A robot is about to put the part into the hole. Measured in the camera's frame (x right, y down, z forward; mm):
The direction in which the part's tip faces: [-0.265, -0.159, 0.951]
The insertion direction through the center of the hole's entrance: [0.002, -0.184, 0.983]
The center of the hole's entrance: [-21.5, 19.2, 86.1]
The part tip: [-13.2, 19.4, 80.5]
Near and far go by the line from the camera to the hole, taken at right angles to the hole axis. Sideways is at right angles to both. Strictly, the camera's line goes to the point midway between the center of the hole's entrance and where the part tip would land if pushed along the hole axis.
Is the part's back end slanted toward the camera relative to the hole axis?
yes
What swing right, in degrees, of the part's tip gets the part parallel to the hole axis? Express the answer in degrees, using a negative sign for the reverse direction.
13.2
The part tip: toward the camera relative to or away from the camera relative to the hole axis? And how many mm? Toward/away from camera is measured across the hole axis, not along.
5 mm toward
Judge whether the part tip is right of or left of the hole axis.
right
